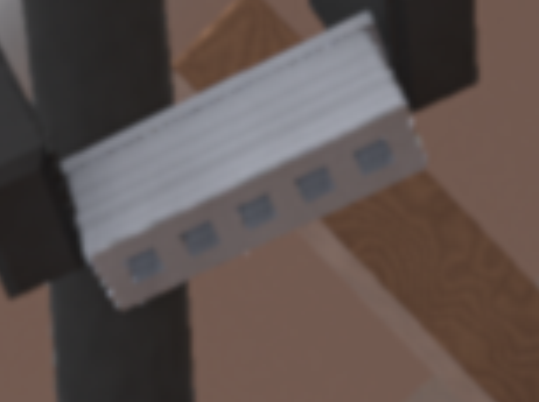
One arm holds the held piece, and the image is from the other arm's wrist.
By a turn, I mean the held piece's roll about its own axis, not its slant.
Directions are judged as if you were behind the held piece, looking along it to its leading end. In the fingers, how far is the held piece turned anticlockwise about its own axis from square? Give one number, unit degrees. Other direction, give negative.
-8
